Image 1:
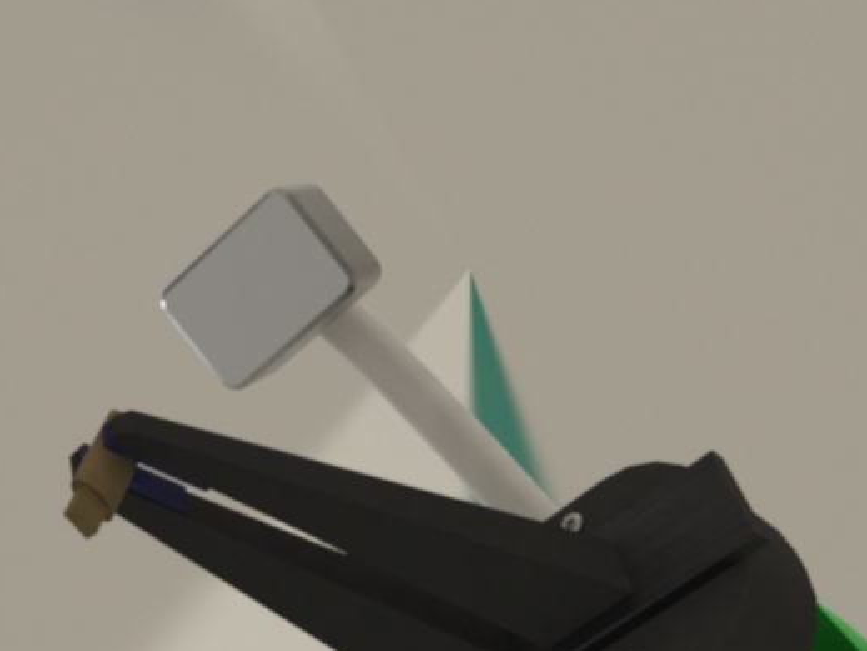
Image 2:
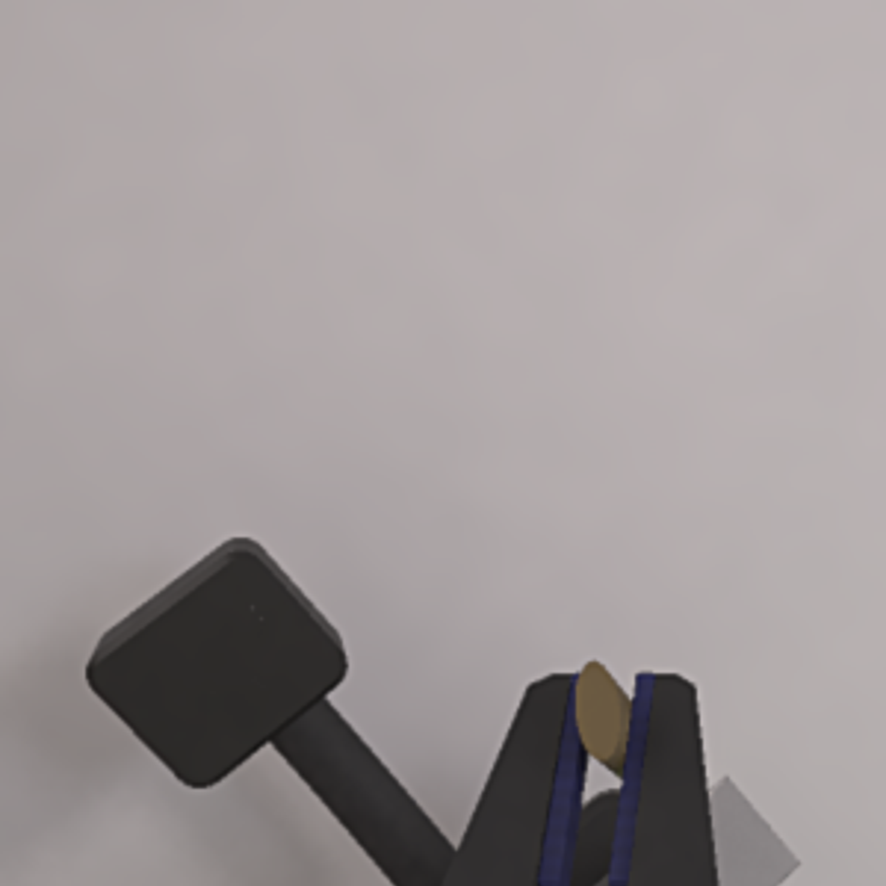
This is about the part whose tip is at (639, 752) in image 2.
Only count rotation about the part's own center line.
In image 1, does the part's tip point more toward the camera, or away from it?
Toward

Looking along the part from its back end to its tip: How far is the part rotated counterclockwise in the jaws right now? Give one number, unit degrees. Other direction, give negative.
9
